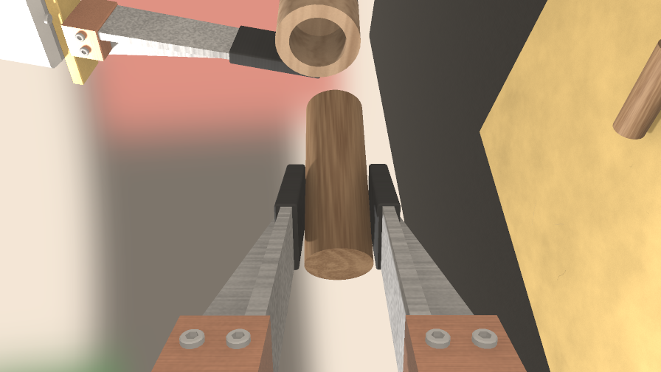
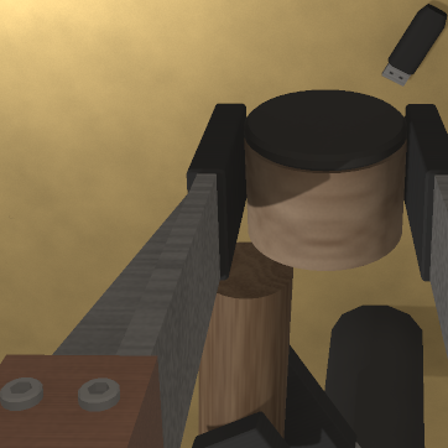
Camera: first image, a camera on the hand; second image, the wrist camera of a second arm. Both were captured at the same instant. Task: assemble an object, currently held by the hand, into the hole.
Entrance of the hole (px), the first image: (317, 43)
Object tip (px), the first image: (334, 110)
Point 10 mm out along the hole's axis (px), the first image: (317, 57)
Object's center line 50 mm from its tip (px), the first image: (337, 206)
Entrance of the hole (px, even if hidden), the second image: (325, 226)
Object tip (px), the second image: (245, 268)
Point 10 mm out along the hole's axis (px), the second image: (324, 261)
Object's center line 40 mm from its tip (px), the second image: (242, 386)
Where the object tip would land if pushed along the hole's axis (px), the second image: (243, 205)
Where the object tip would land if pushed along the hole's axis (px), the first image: (334, 82)

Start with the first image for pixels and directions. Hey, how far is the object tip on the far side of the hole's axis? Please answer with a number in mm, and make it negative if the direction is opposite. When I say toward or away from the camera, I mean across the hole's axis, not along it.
21.1

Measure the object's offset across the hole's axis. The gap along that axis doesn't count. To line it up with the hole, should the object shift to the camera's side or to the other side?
the camera's side

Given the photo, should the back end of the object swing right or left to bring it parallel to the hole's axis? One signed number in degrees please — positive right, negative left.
-1.1

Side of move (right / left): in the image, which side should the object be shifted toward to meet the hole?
Left

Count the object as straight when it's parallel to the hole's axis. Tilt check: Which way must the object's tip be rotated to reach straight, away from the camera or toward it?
The tip must be rotated 3.5° away from the camera.

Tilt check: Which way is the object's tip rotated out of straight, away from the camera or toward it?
The tip is rotated 3.5° toward the camera.

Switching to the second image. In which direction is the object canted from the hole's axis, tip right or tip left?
Right

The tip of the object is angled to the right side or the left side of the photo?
It is angled to the right side.
